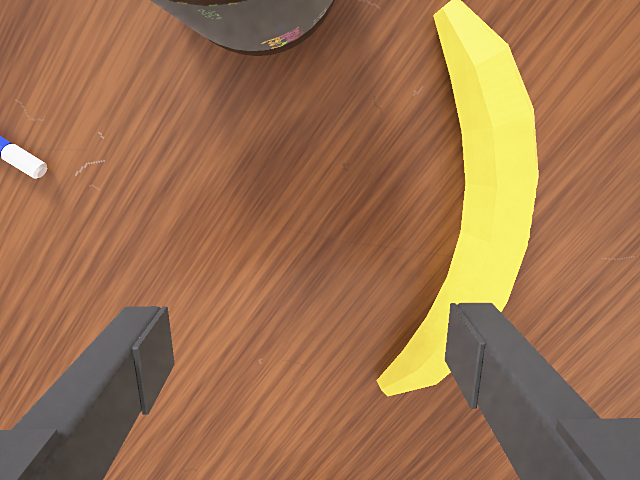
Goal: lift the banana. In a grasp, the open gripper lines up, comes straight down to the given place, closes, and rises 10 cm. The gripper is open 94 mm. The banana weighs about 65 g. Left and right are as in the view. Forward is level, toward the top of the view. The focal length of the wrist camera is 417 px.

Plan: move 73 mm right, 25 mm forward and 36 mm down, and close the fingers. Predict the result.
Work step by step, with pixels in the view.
Open fingertips: (373, 232) and (600, 230)
Their height above the table: 9 mm
Way in: clear.
The fingers overlap it by 16 mm from their tips.
Width at the pads: 30 mm
Once gripped, the pads press on it about 5° from head-on.
Weight: about 65 g
Center of mass: (475, 232), 8 mm horizontally from the middle of where it's gripped
The pads can hold that.
Answer: It's held firmly, and lifts cleanly.
